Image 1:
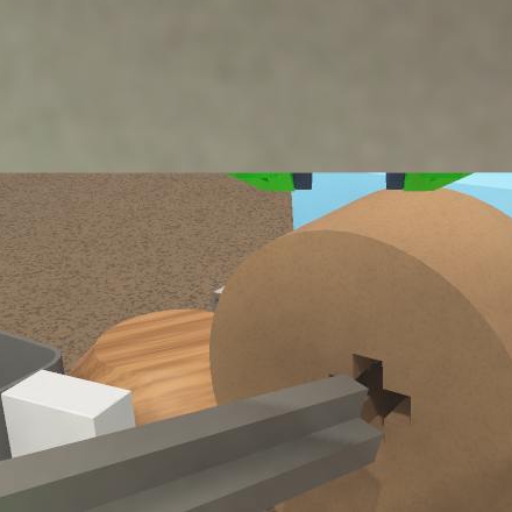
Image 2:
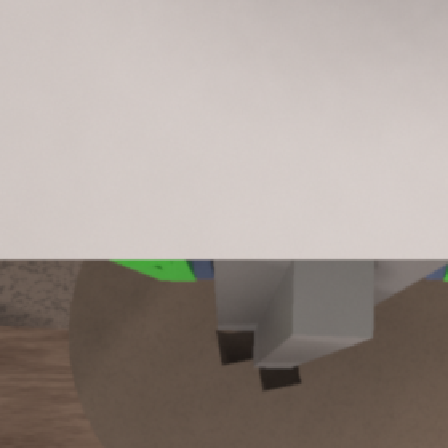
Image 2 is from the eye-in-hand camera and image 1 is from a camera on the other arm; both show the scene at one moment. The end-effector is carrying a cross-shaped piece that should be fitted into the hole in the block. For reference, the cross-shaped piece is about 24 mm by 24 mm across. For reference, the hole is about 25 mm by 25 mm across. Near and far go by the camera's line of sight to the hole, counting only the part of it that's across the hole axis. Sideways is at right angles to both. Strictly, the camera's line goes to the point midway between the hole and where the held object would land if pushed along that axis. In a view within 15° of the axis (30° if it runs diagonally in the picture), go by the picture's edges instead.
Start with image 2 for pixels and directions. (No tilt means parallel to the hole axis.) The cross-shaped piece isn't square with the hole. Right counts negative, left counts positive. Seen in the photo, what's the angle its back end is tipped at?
-4°

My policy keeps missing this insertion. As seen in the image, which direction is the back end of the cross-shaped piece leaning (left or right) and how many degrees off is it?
Right, 4 degrees

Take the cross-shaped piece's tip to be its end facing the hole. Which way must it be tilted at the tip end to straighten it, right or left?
right

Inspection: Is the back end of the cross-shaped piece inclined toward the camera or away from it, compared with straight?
The back end is inclined 16° toward the camera.

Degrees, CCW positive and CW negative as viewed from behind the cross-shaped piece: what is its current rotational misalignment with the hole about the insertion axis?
-13°

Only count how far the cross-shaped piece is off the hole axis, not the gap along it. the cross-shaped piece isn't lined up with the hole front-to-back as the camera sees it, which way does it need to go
forward, toward the camera

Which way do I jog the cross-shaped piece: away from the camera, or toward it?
toward

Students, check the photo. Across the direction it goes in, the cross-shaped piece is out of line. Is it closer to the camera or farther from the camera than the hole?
Farther

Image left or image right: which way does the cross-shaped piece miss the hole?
Image right

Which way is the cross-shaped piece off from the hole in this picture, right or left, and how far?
Right, 1.4 mm

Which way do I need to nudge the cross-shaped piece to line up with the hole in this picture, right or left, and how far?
Left, 1.4 mm
